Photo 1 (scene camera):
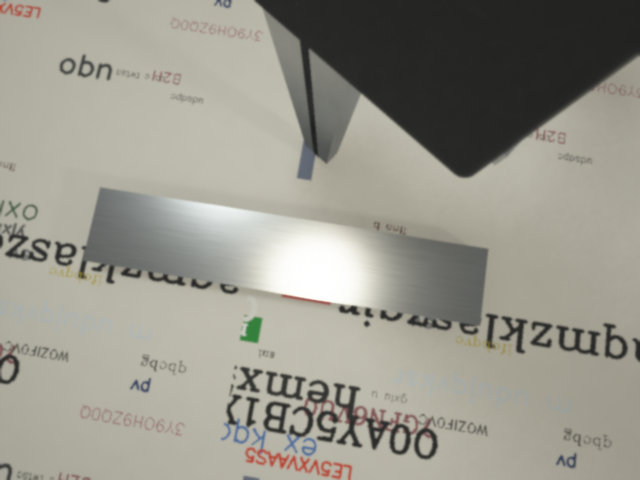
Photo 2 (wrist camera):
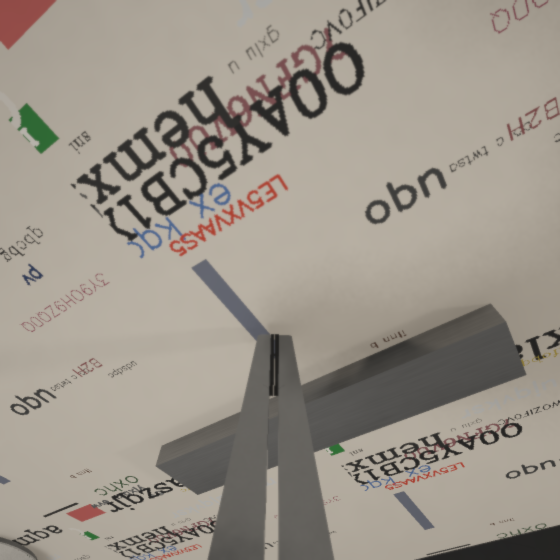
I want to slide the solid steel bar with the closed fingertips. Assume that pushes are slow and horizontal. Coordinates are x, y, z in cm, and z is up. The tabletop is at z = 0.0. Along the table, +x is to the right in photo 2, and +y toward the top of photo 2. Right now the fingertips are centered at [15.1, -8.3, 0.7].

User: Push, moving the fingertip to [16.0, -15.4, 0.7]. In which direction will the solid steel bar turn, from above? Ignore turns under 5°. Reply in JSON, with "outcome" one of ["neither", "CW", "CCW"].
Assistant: {"outcome": "CCW"}
